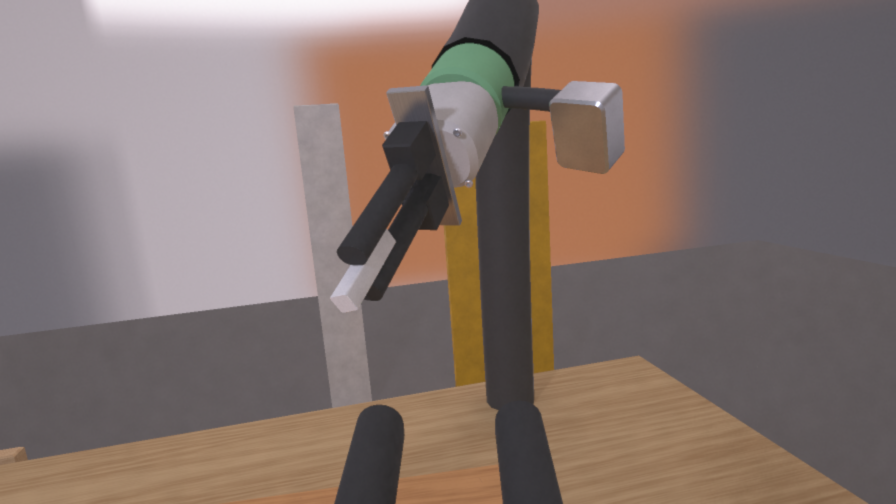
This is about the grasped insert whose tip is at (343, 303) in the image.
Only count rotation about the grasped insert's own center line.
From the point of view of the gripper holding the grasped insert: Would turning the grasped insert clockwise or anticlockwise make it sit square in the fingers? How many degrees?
18° anticlockwise
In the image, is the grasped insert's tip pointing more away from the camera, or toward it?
Toward
